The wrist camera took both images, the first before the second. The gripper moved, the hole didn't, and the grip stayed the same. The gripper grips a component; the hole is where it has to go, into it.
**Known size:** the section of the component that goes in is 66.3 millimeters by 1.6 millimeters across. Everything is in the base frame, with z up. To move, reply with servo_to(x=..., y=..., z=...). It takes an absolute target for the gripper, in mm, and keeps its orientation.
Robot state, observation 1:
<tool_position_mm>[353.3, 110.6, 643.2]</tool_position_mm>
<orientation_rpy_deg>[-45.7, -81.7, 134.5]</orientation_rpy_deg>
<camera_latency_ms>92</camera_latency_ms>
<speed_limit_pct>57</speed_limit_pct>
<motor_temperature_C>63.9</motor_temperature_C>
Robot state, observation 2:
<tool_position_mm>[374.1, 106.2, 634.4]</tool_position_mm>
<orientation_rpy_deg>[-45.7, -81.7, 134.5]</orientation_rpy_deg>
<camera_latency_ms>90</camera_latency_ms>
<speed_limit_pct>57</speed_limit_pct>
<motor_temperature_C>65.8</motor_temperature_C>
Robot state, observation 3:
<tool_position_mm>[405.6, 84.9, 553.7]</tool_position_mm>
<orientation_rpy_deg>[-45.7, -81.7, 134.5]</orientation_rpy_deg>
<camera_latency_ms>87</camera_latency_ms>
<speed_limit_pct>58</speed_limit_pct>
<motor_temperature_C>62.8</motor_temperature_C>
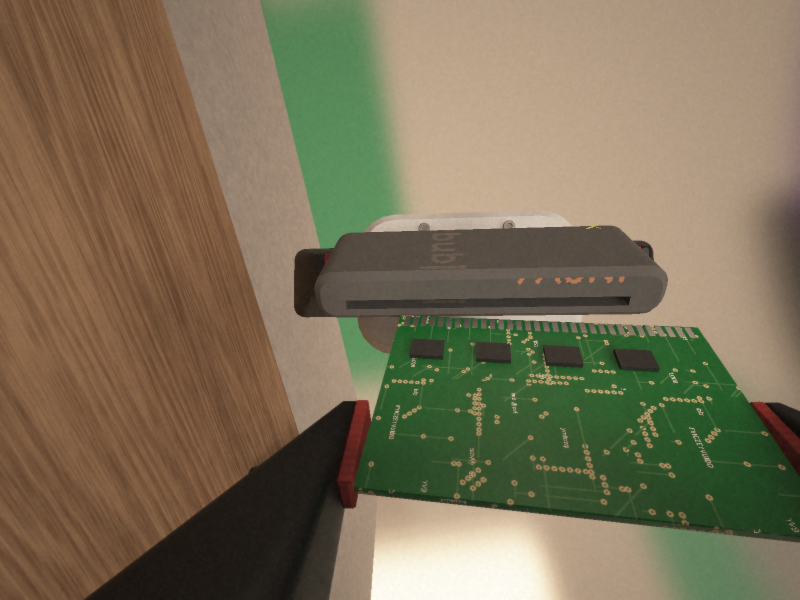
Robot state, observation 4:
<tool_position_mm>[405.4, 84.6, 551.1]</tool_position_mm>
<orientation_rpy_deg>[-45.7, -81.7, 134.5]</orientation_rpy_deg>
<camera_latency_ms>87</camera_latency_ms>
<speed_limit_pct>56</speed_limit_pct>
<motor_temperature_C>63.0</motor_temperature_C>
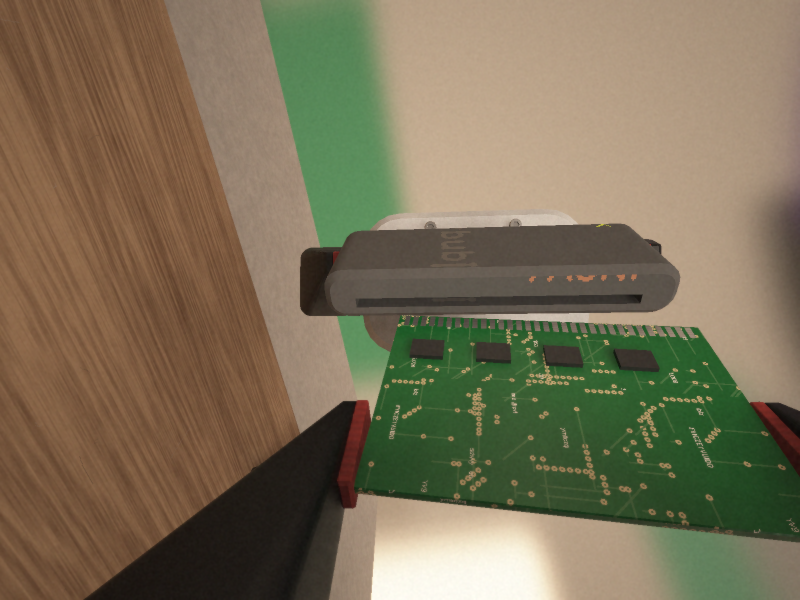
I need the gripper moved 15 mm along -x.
servo_to(x=390.4, y=84.6, z=551.1)
